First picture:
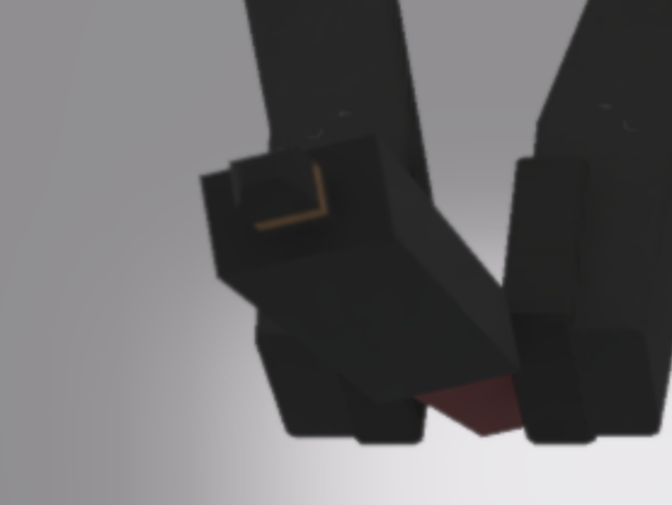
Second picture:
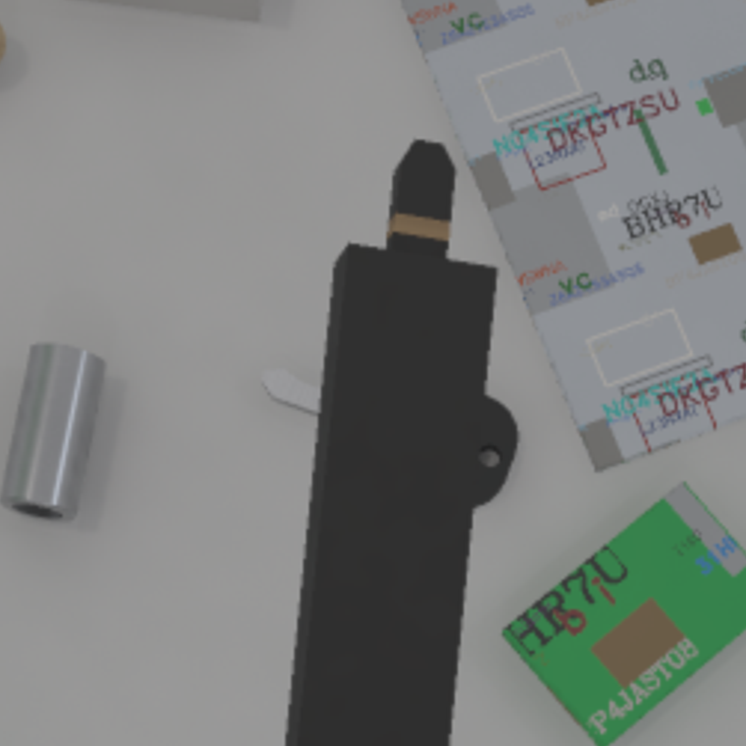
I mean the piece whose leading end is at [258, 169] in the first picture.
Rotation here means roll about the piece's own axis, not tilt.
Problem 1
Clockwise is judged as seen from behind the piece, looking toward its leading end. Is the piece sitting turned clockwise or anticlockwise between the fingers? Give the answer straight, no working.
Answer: clockwise
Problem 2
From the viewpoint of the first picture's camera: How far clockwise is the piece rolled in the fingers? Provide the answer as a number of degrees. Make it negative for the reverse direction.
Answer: -12
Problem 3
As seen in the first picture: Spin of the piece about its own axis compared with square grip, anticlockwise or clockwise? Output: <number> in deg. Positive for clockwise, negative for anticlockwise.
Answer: -12
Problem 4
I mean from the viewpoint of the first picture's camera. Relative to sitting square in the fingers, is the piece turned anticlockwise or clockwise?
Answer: anticlockwise
